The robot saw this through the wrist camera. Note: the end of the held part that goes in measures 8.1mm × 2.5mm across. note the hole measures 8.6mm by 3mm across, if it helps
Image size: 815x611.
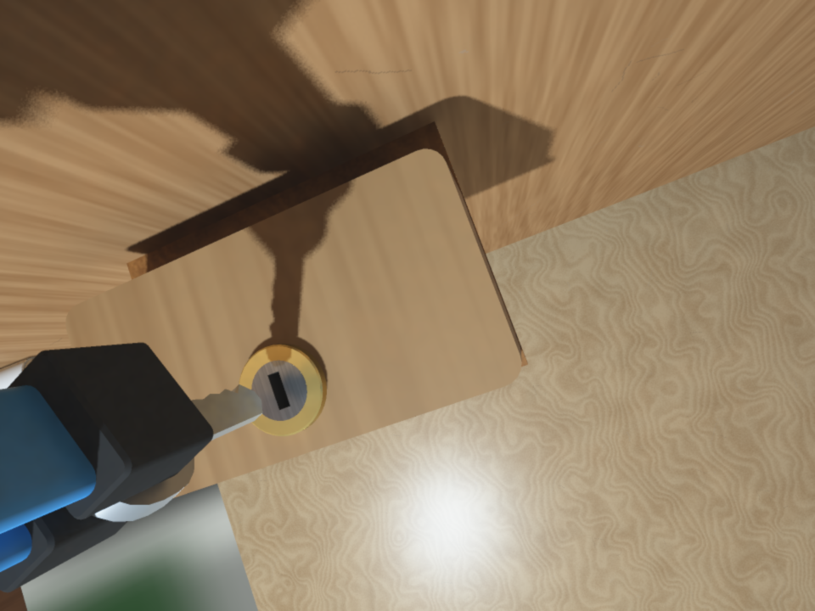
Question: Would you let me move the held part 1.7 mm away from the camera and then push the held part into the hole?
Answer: Not yet. That move goes the wrong way. Roll the held part 22.1° clockwise, as seen from its back end. Move the held part 1.7 mm toward the camera. Then slide it straight in.
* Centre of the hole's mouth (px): (279, 390)
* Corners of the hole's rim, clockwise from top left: (267, 375), (278, 371), (290, 406), (279, 410)
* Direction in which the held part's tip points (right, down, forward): [0.21, -0.01, 0.98]
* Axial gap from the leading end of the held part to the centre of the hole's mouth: 8.5 mm
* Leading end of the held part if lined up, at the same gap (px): (260, 396)
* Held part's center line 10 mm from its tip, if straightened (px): (227, 408)
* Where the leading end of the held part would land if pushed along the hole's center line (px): (272, 393)
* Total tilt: 1.2°
